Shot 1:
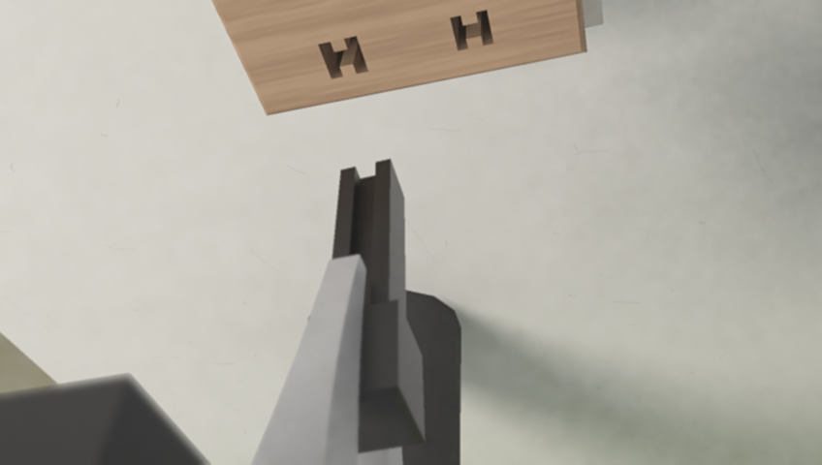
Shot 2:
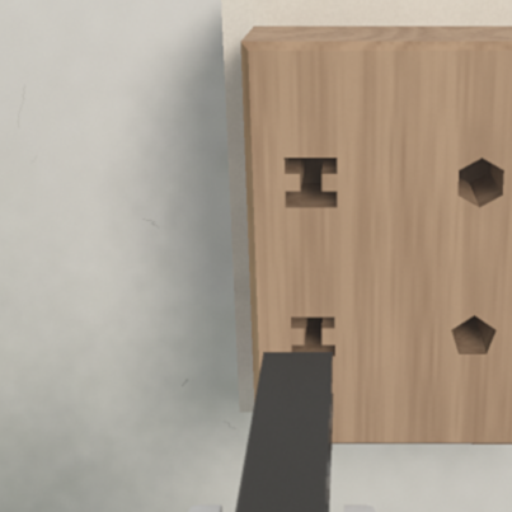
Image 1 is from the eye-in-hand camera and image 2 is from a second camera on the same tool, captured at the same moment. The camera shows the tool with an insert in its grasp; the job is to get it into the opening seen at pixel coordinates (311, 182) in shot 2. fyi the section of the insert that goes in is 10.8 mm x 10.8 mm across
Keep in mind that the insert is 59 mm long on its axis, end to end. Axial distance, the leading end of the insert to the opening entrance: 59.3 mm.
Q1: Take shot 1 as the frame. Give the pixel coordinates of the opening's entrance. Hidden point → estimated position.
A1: (343, 58)
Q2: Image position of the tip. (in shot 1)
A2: (373, 182)
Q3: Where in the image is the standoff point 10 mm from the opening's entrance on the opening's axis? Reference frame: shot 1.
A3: (338, 76)
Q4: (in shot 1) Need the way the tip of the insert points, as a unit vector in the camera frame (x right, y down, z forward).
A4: [-0.02, -0.67, 0.74]
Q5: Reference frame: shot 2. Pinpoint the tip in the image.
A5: (299, 380)
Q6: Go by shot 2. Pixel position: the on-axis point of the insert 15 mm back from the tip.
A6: (293, 438)
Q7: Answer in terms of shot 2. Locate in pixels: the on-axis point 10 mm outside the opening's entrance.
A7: (308, 196)
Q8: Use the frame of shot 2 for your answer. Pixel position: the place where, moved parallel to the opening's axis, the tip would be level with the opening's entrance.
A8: (313, 249)
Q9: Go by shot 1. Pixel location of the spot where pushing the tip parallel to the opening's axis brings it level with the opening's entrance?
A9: (395, 45)
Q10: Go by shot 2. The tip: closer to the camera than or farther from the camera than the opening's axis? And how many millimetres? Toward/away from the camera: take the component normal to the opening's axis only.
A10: 15 mm farther
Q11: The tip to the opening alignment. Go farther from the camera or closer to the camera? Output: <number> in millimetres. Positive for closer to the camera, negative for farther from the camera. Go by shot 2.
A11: +15
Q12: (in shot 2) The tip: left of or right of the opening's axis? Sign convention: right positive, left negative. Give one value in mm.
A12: +3
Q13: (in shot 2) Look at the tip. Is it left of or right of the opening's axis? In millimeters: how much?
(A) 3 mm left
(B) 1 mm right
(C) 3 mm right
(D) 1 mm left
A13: C
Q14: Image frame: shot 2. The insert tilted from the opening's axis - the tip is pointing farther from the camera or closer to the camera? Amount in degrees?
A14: 5 degrees closer
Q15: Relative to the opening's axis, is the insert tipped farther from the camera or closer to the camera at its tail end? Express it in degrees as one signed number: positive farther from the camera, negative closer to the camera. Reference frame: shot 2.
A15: +5
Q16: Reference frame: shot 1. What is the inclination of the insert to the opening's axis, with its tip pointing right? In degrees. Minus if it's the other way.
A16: -4
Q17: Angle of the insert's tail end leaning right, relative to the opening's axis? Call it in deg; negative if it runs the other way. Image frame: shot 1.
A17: +4
